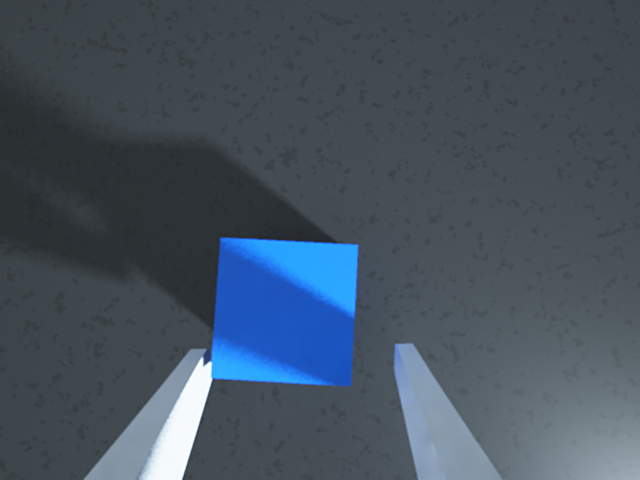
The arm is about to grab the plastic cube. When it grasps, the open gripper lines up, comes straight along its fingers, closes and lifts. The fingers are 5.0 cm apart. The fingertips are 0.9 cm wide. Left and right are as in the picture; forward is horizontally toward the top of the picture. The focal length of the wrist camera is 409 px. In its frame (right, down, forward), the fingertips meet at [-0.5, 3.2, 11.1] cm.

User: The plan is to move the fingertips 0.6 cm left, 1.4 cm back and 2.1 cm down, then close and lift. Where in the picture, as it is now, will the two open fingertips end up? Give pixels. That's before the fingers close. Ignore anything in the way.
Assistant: [210, 389] and [366, 385]

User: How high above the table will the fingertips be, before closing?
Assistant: 0.5 cm

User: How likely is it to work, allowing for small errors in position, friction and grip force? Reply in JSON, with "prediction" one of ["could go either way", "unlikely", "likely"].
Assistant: {"prediction": "unlikely"}

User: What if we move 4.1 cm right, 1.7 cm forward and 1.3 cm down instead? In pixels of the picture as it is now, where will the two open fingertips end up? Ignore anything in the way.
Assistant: [356, 294] and [519, 289]
